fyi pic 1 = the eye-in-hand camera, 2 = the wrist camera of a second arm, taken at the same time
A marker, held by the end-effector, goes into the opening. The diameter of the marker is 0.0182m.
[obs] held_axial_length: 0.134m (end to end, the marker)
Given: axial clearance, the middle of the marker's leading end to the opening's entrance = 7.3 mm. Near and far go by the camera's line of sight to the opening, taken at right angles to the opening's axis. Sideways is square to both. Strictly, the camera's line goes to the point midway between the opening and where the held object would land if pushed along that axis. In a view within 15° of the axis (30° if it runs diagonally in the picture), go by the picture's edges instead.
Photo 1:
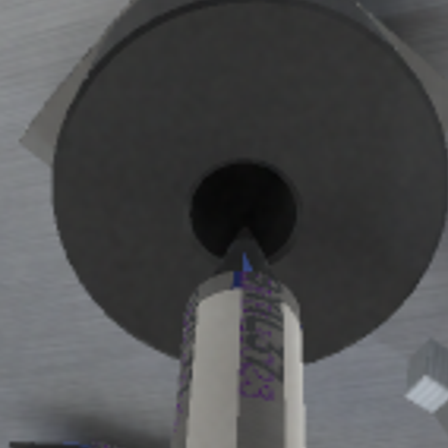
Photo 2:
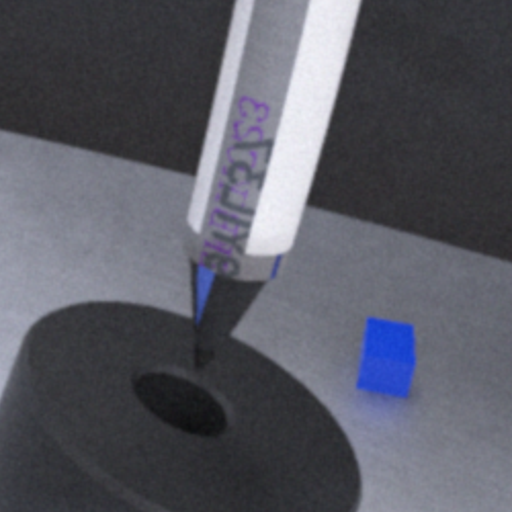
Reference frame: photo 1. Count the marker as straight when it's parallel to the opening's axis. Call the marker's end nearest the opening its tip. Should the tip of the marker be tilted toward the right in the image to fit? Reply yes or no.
no

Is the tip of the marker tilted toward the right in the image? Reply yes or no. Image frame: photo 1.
yes

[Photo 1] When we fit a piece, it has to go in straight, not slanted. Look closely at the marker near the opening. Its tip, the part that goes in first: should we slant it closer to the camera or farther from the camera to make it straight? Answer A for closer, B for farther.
B

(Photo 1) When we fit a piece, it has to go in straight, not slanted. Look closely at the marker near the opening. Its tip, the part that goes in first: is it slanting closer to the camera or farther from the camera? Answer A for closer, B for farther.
A

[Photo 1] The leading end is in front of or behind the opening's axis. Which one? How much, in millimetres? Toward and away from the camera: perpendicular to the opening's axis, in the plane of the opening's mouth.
0.3 mm behind
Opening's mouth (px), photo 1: (243, 216)
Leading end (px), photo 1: (245, 231)
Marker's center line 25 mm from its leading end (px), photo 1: (242, 318)
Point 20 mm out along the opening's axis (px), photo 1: (246, 256)
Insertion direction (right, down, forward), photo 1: [0.00, -0.30, 0.95]
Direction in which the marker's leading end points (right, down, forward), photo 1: [0.04, -0.50, 0.87]
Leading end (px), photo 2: (199, 369)
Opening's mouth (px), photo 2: (184, 398)
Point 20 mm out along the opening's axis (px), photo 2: (229, 312)
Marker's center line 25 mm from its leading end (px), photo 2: (233, 252)
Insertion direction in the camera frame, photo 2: [-0.36, 0.86, 0.37]
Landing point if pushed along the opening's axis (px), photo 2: (183, 399)
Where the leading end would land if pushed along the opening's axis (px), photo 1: (244, 217)
